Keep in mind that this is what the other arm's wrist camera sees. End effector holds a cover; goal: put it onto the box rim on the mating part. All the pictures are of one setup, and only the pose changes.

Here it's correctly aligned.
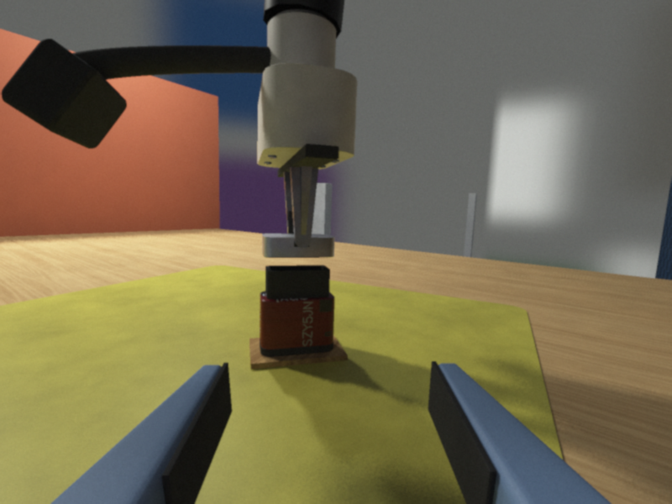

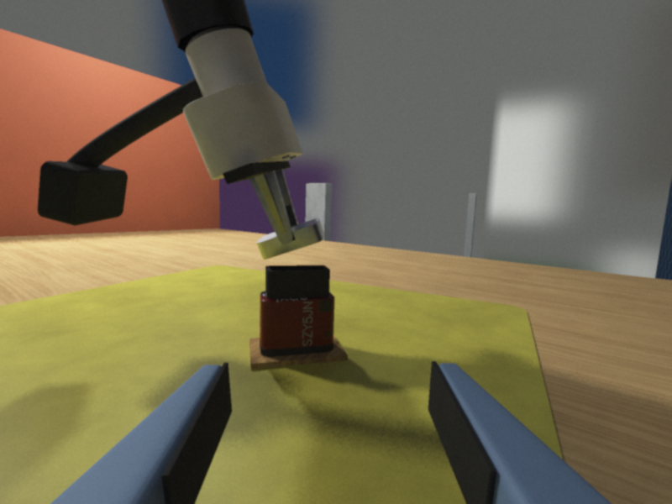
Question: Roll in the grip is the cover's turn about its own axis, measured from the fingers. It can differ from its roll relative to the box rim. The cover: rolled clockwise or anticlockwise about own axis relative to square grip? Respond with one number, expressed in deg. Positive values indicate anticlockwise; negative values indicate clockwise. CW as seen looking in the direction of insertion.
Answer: 0
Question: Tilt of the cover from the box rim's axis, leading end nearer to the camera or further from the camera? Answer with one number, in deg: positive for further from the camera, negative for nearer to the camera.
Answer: 5
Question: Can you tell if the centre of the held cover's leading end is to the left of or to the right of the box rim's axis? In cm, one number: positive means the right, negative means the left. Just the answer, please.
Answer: -0.2
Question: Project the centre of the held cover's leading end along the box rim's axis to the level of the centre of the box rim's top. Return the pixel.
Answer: [294, 261]

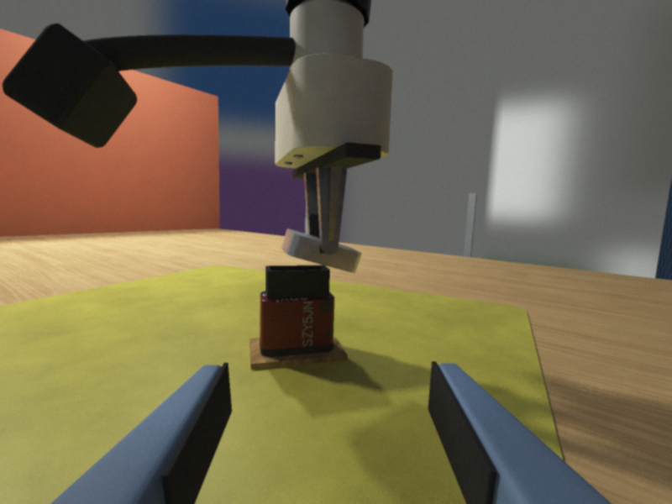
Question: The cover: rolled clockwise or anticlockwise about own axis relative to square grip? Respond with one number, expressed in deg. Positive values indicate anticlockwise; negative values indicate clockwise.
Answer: 2
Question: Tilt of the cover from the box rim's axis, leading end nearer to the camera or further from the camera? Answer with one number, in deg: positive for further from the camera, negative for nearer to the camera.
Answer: -1
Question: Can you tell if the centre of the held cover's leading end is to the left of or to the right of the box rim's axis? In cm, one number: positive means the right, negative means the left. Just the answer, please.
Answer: 1.3
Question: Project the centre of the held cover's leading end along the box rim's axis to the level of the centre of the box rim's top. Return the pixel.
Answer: [317, 272]

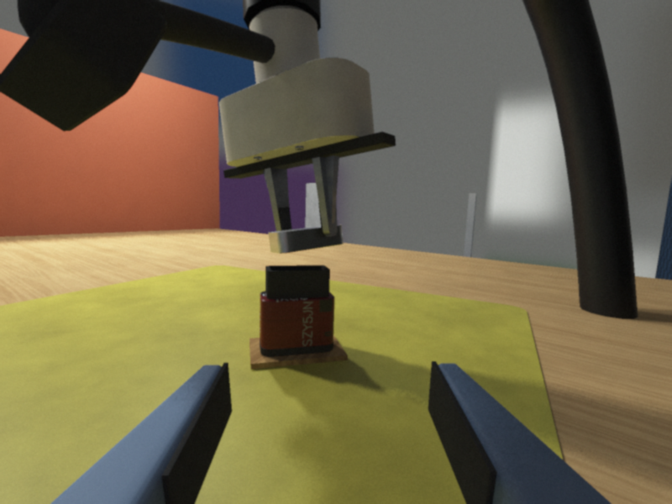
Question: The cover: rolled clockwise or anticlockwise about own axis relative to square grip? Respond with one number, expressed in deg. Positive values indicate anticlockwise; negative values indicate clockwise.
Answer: -27
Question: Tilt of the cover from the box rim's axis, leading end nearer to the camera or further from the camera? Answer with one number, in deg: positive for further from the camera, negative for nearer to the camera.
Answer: -2
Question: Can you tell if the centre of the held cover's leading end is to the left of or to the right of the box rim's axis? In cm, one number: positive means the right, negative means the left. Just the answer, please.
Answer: 0.6
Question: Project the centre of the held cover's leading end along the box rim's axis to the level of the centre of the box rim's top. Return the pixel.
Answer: [307, 267]
